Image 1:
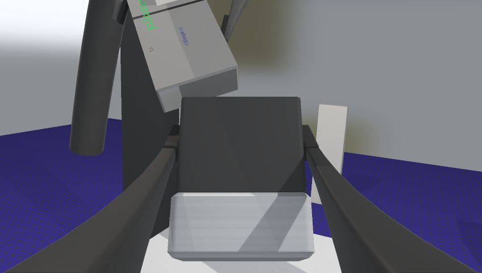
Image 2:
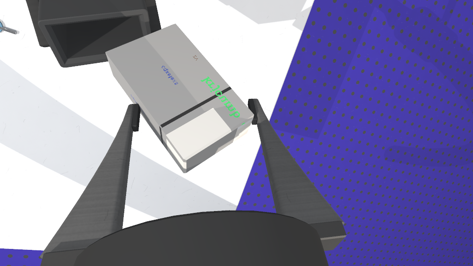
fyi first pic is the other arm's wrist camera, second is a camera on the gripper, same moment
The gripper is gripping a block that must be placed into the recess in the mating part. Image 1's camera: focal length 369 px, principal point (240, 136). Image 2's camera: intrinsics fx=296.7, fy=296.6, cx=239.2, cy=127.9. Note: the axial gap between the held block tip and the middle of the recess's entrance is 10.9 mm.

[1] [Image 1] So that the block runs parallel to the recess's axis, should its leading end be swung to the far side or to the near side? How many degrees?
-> far side, 10°
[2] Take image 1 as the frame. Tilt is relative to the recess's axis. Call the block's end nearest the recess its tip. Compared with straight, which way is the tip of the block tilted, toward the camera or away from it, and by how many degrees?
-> Toward the camera, 10°
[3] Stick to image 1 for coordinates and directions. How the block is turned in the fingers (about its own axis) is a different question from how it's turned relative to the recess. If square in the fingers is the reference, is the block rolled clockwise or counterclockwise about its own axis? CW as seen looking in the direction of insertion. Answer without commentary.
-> clockwise
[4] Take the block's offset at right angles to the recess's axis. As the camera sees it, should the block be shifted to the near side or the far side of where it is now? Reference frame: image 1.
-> the near side
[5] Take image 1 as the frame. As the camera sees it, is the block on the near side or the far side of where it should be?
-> the far side
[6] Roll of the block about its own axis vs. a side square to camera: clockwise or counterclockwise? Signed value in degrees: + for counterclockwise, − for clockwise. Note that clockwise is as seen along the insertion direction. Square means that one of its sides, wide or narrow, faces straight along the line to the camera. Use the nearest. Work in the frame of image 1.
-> 6
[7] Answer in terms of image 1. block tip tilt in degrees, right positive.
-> 20
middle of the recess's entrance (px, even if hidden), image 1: (240, 111)
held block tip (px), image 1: (200, 90)
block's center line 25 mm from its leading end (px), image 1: (185, 54)
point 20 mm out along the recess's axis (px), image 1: (240, 73)
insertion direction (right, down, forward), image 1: [0.00, 0.93, -0.36]
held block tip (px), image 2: (143, 48)
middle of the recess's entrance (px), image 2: (103, 40)
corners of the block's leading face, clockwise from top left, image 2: (106, 51), (173, 24), (174, 45), (113, 72)
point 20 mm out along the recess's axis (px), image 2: (106, 65)
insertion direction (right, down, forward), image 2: [-0.32, -0.79, 0.52]
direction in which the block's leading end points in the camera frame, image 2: [-0.61, -0.74, 0.27]
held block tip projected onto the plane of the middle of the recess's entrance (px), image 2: (140, 35)
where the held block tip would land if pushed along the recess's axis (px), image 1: (199, 111)
